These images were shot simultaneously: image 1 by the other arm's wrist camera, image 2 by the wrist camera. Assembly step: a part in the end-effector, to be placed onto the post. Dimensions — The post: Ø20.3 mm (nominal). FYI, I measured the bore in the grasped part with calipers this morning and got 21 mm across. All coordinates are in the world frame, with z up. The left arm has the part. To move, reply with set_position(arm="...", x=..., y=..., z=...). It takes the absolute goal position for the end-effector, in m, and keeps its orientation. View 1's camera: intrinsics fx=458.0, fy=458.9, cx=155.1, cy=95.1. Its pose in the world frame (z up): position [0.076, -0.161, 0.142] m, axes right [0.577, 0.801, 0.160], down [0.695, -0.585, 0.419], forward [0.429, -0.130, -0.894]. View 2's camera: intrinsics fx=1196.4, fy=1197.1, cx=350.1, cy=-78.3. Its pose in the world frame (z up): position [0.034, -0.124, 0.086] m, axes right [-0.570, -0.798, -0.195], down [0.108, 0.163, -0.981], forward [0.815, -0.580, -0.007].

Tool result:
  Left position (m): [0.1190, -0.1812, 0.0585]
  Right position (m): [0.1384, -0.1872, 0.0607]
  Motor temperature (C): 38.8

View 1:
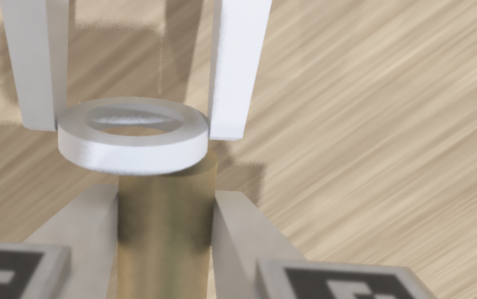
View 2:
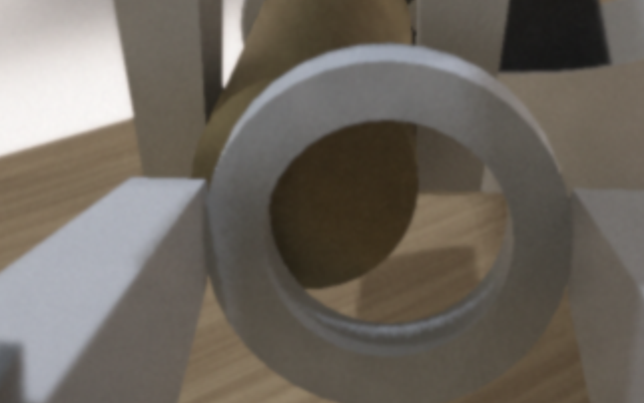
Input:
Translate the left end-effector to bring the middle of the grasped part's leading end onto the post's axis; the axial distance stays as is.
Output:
set_position(arm="left", x=0.1229, y=-0.1756, z=0.0620)
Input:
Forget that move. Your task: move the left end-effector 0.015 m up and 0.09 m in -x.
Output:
set_position(arm="left", x=0.0290, y=-0.1812, z=0.0735)
